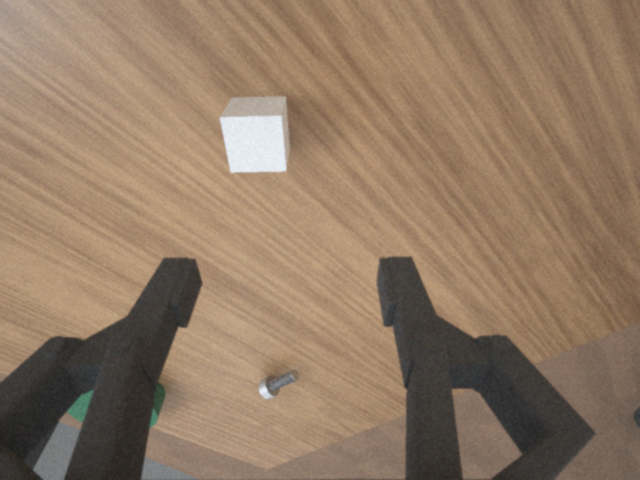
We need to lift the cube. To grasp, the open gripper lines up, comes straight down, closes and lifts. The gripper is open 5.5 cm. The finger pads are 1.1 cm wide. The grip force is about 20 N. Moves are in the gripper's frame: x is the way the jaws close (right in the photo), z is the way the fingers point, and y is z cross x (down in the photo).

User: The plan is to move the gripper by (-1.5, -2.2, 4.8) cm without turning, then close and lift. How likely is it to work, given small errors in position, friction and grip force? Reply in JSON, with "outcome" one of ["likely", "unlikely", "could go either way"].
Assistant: {"outcome": "could go either way"}

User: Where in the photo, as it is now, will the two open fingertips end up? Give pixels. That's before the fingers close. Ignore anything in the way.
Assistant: (181, 140) and (327, 139)

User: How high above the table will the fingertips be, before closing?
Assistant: 2.0 cm

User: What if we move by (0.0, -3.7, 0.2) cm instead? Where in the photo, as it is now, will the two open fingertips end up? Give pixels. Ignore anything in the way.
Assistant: (169, 157) and (390, 156)
